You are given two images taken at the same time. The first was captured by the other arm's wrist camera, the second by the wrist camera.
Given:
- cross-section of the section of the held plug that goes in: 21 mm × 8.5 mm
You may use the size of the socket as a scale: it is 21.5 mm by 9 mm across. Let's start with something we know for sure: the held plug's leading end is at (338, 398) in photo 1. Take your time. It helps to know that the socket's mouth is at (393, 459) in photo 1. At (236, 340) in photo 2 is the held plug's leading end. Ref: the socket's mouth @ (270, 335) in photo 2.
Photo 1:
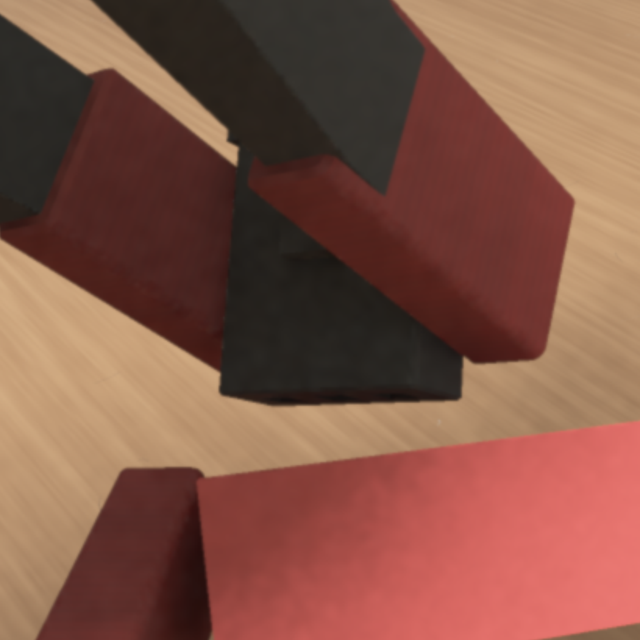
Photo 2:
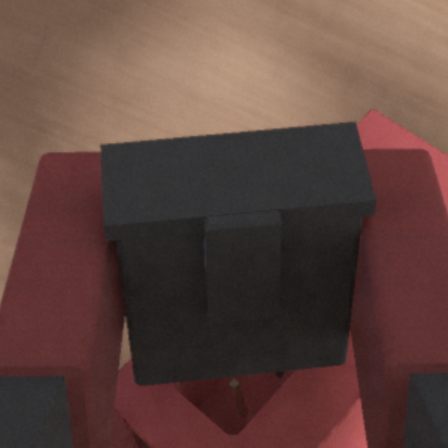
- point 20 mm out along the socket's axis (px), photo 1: (364, 239)
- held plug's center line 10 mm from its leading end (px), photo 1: (344, 287)
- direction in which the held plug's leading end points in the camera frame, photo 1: [-0.04, 0.98, -0.18]
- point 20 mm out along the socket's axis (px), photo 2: (249, 243)
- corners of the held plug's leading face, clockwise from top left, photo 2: (130, 314), (332, 294), (347, 366), (134, 388)
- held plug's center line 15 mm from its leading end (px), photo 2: (235, 248)
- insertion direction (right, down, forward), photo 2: [0.13, 0.61, 0.78]
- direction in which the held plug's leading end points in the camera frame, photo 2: [0.02, 0.72, 0.70]
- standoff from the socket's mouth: 6.0 mm
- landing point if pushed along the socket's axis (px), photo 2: (243, 364)
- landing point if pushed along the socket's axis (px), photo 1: (346, 465)
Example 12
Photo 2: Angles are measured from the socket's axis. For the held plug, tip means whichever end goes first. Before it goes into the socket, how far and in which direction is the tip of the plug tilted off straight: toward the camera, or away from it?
6.6° toward the camera
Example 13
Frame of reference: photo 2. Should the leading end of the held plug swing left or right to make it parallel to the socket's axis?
right
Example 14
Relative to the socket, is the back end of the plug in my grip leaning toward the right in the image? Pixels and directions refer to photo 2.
Yes
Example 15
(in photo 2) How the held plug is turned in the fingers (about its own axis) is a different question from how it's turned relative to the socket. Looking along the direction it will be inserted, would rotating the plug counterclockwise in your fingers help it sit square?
No
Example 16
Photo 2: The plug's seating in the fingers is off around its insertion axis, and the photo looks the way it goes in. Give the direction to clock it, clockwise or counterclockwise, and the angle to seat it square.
clockwise, 6.2°
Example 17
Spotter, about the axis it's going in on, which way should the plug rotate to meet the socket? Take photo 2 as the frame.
Counterclockwise
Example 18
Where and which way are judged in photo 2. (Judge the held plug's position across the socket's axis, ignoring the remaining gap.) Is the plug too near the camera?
Yes
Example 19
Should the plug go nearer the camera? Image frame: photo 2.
No
